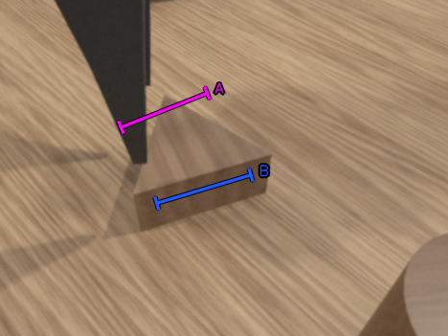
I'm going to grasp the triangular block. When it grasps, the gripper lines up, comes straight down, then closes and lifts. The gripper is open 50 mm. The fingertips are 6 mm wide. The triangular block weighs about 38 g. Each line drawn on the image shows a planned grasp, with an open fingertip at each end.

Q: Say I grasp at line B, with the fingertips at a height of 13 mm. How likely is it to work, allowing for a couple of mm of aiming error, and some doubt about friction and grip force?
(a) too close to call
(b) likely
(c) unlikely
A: c
